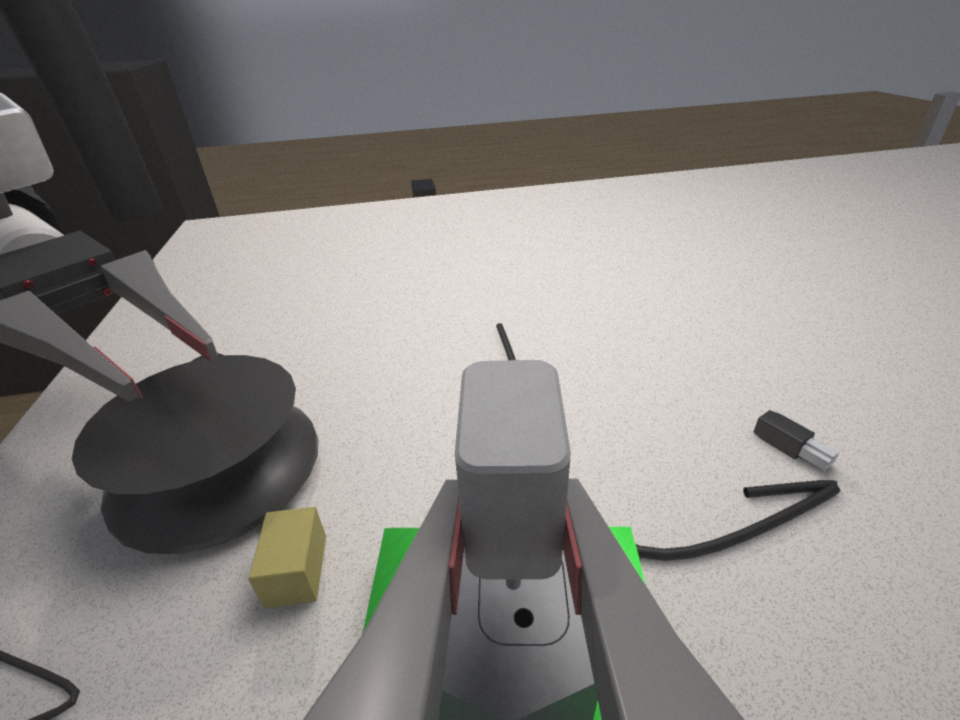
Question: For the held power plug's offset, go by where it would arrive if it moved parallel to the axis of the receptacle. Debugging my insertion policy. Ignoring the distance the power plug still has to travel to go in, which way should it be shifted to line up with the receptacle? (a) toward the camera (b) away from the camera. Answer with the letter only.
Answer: b
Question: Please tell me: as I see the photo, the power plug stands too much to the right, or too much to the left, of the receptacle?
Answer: Too much to the left
